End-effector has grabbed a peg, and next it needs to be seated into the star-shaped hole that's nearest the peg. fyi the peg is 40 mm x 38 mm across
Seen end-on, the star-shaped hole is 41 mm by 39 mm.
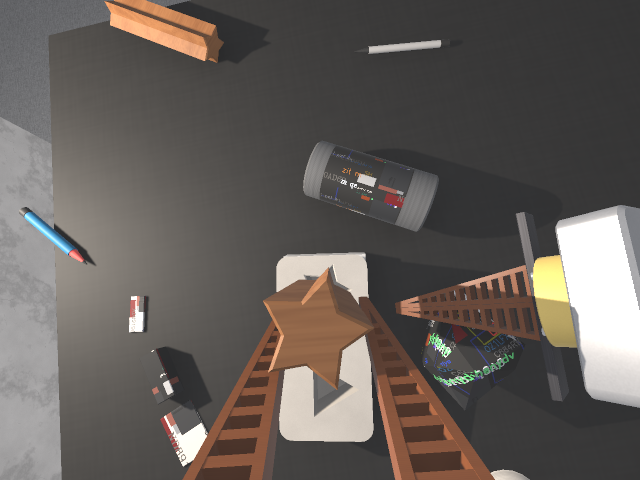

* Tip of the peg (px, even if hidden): (322, 293)
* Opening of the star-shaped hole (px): (325, 290)
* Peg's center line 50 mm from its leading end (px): (320, 301)
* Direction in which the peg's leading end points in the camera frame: [0.03, 0.07, 1.00]
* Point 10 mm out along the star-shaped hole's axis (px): (324, 291)

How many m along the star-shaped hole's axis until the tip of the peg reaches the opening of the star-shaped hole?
Unclear when looking along the axis: probably 0.0190 to 0.0490 m. A look from the side would help.
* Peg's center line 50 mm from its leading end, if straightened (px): (315, 301)
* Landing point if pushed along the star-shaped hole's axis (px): (325, 290)

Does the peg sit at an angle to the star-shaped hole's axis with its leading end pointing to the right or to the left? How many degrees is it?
Left, 3.3 deg

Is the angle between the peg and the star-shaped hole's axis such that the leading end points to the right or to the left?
Left

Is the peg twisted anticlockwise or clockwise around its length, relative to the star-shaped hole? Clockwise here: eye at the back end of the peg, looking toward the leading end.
Anticlockwise

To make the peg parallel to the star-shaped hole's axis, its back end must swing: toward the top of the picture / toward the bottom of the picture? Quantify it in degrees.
Up, 0.2 deg
